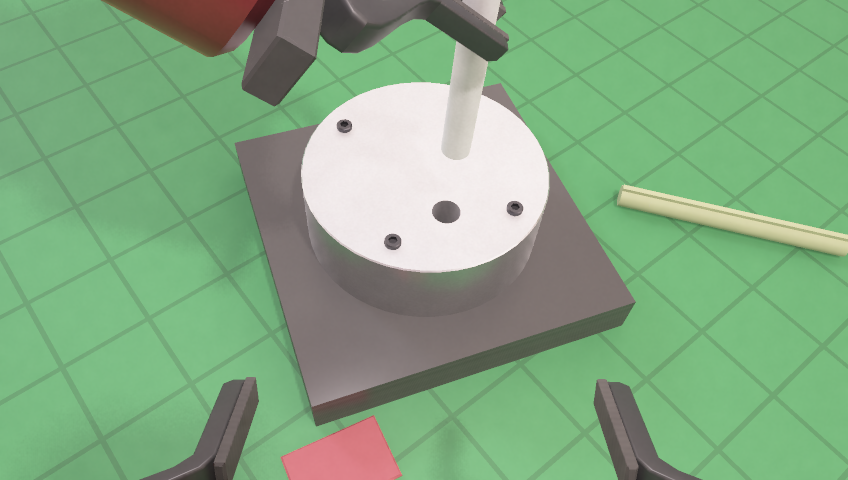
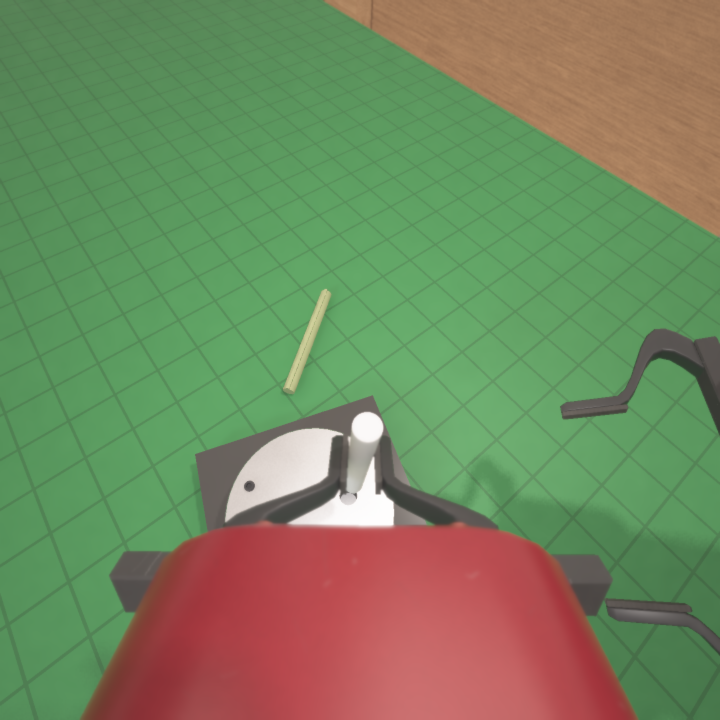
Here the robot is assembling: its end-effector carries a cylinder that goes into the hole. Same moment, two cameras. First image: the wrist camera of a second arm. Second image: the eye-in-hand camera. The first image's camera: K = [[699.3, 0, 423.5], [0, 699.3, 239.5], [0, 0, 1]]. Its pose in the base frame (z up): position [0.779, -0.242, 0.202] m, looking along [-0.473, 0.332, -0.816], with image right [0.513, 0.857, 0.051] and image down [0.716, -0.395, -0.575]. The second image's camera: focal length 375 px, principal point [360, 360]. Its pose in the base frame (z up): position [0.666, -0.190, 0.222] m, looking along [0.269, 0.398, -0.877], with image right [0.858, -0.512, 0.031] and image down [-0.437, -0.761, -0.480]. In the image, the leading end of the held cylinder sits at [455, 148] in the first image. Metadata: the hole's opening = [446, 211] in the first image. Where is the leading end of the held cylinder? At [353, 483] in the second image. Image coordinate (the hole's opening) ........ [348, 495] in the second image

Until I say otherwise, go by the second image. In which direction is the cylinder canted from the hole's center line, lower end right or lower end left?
left
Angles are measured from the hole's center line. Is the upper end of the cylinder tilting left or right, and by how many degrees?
Right, 2 degrees
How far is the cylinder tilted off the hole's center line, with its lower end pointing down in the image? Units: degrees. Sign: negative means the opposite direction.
1
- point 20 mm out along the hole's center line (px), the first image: [452, 166]
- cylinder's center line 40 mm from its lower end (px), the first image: [477, 23]
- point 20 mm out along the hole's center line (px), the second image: [348, 487]
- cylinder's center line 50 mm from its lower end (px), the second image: [363, 444]
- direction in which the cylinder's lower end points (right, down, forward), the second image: [-0.07, 0.50, 0.86]
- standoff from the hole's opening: 29 mm
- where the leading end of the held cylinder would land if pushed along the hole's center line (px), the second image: [352, 495]
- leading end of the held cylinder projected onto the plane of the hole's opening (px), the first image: [446, 216]
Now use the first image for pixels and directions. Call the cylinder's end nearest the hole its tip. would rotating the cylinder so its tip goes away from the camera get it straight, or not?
no
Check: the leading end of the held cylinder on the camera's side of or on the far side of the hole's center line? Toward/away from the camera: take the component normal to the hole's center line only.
camera's side
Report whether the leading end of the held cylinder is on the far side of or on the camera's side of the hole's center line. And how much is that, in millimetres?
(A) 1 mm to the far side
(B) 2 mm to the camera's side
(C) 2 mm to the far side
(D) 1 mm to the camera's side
B
